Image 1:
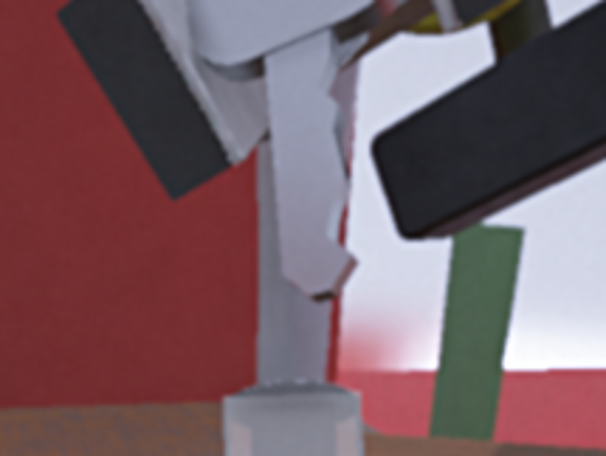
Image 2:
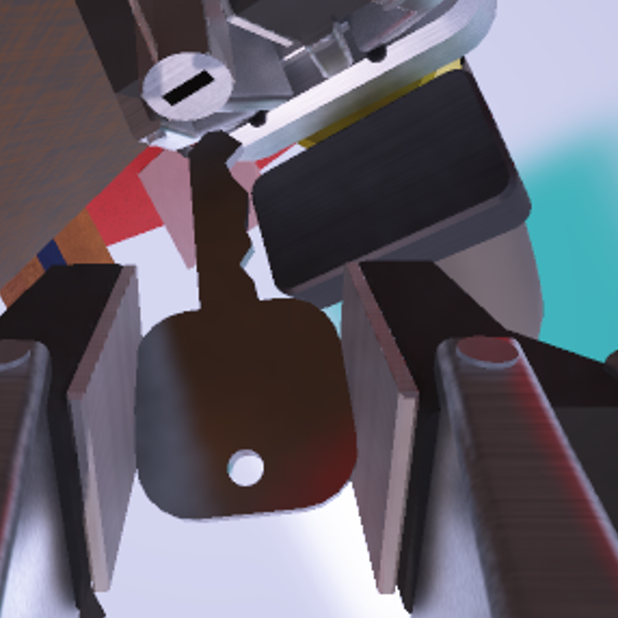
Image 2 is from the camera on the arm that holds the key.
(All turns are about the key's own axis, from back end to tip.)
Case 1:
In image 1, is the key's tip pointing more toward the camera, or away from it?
Toward
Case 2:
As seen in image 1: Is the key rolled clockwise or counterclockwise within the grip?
Clockwise
